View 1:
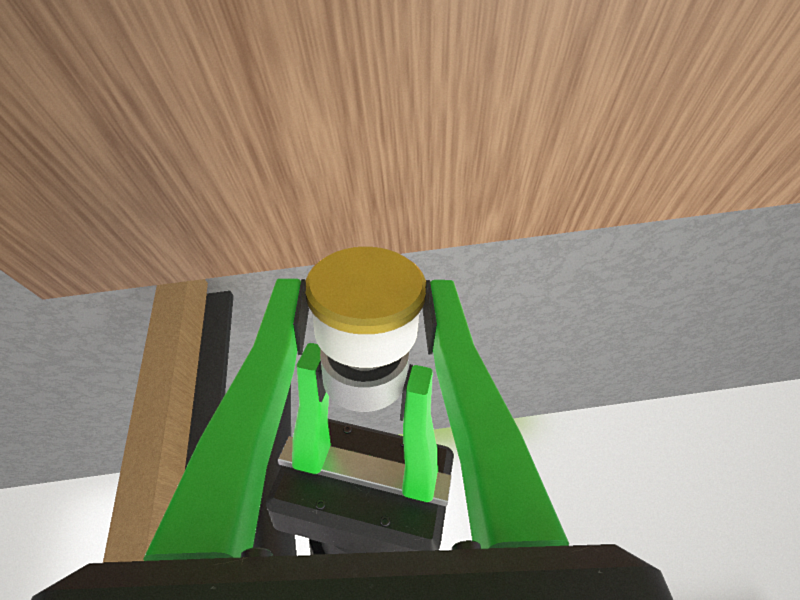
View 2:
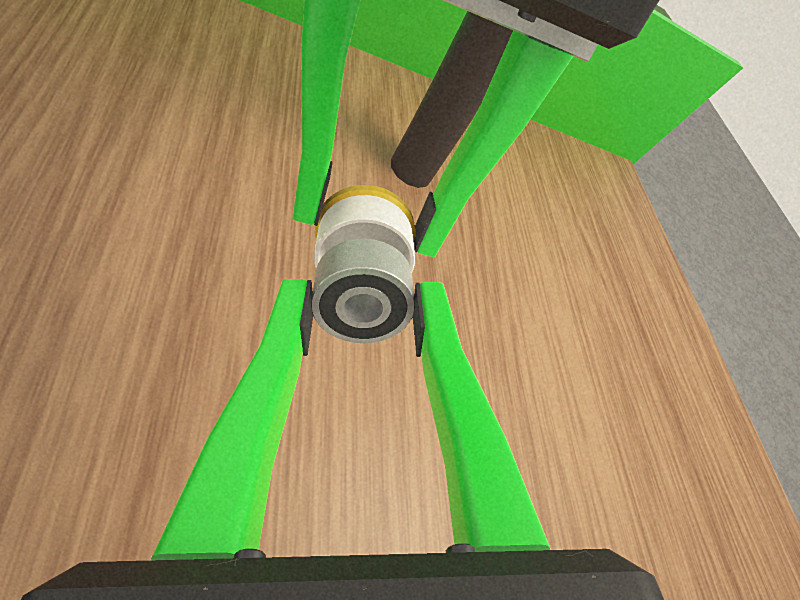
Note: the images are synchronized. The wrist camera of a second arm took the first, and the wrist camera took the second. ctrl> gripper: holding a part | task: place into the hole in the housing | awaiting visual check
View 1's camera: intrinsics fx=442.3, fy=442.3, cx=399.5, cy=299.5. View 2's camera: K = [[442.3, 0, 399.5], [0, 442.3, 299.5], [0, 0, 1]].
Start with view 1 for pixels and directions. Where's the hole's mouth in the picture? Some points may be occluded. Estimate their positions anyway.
(366, 328)
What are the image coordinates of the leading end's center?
(364, 351)
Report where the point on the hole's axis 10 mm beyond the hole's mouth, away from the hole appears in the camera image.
(366, 345)
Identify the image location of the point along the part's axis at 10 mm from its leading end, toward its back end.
(364, 367)
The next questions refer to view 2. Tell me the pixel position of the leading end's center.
(364, 278)
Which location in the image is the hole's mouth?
(364, 262)
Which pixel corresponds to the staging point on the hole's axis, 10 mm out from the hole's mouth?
(364, 278)
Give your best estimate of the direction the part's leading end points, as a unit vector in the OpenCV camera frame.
[-0.05, -0.67, 0.74]
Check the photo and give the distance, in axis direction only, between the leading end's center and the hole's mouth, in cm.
1.19
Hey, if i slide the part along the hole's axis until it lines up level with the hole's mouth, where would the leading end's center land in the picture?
(364, 259)
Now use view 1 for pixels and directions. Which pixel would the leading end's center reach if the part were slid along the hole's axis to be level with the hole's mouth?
(364, 330)
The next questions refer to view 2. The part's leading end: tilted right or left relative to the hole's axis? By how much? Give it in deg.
0.0°
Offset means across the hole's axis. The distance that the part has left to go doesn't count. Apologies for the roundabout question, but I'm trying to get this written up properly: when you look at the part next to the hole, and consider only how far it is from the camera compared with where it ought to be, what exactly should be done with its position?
Move it farther from the camera
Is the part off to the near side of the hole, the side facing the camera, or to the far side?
near
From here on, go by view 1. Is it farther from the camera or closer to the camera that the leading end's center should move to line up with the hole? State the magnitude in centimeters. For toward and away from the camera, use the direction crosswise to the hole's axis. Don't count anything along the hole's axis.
0.13 cm farther
